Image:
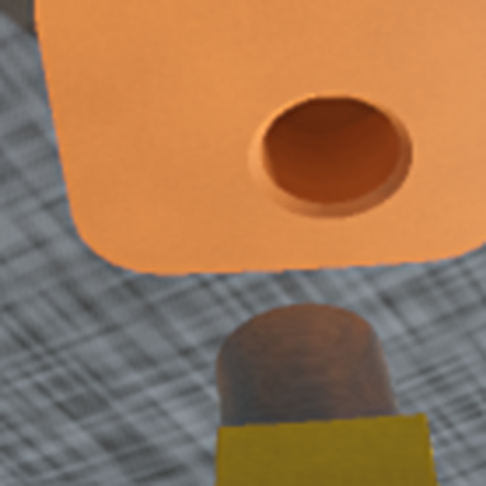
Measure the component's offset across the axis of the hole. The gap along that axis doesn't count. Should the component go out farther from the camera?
Yes
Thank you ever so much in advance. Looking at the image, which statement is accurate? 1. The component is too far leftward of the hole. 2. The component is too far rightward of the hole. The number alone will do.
1
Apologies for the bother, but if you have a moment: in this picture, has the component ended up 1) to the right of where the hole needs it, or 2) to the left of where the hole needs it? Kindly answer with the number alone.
2
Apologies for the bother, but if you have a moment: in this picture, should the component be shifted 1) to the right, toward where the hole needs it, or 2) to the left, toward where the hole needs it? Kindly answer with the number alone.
1
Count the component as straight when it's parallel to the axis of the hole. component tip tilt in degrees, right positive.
-6
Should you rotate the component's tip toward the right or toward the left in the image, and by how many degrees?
Toward the right, 6°
